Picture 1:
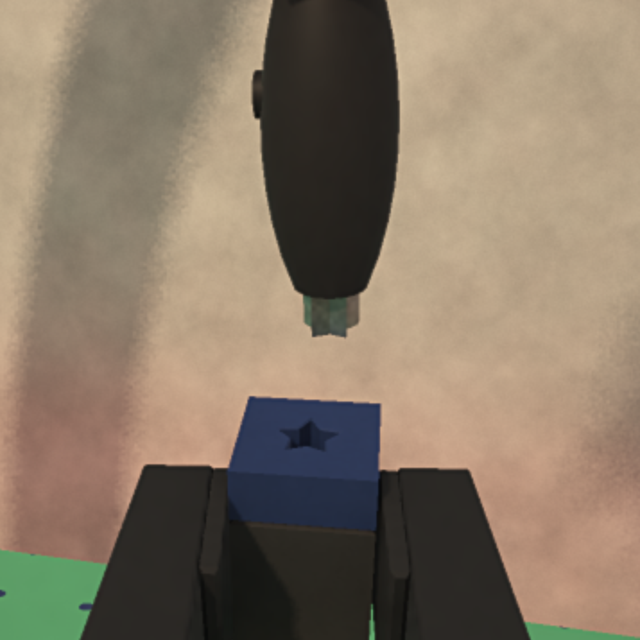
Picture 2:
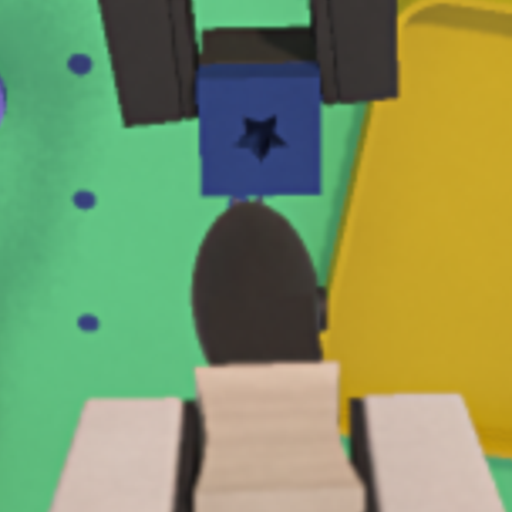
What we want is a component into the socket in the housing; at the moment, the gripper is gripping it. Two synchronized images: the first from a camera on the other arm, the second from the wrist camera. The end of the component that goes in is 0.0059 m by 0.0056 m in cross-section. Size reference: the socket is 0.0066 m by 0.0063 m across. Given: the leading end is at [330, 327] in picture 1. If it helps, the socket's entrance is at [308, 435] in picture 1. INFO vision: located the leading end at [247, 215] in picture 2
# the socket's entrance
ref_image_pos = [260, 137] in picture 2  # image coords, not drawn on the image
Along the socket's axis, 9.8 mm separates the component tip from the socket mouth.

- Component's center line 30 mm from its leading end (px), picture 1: [328, 29]
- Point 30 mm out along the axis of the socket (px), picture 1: [312, 153]
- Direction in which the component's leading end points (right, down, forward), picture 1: [0.05, 0.89, 0.46]
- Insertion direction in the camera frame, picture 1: [0.02, 0.88, 0.47]
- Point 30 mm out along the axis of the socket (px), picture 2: [264, 237]
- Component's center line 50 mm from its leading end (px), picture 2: [269, 452]
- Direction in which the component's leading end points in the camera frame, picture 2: [-0.03, -0.25, 0.97]
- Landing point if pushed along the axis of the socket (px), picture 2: [247, 184]
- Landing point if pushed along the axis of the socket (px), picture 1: [328, 408]

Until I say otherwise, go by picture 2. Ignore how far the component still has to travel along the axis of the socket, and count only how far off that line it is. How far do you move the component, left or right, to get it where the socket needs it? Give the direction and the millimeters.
2 mm right

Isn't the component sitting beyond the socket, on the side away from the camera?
Yes

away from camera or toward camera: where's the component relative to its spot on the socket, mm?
away from camera, 6 mm

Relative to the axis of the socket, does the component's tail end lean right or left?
Right

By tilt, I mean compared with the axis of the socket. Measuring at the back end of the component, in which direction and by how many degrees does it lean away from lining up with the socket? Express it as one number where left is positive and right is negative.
-2°

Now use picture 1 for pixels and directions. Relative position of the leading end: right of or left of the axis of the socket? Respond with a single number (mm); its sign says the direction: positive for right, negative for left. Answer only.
2
